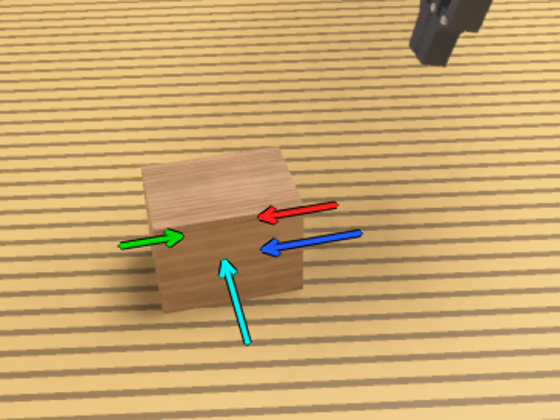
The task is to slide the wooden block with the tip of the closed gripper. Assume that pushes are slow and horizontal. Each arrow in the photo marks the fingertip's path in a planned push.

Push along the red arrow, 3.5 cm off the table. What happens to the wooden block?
It slides along with almost no turn.

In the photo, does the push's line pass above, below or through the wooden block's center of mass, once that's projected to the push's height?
Through it

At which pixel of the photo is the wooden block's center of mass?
(222, 228)

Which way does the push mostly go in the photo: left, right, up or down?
left
